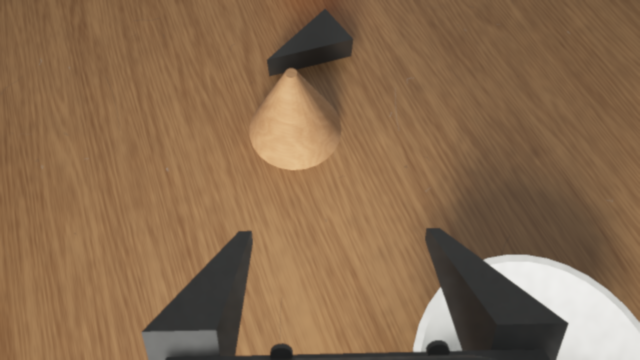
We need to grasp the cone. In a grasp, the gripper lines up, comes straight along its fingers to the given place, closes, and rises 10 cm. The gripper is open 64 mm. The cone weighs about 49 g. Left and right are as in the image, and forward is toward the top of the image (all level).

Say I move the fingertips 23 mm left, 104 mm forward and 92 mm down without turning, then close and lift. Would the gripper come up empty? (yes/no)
yes

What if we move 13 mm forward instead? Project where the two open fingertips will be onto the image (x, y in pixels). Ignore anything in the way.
[254, 202] and [421, 200]

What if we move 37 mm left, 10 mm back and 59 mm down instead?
[192, 290] and [322, 288]

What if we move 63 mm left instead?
[79, 235] and [254, 232]

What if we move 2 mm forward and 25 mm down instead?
[260, 249] and [410, 246]
